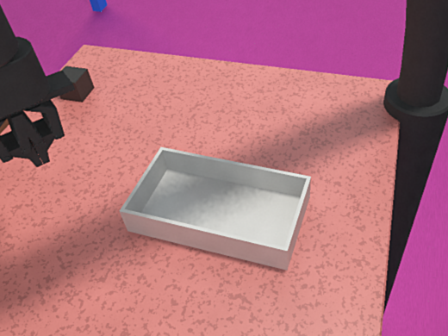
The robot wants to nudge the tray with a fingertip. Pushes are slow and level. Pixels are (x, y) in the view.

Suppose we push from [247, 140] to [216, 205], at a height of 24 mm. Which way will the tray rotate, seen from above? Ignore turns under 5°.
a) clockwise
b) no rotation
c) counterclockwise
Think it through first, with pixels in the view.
In the view, it goes mostly down.
The center of mass is at [219, 207]. Projected to the push's height, it's at [218, 200].
The push's line passes through the center of mass.
Pushing down, through the center of mass, slides it with almost no turn.
Answer: b
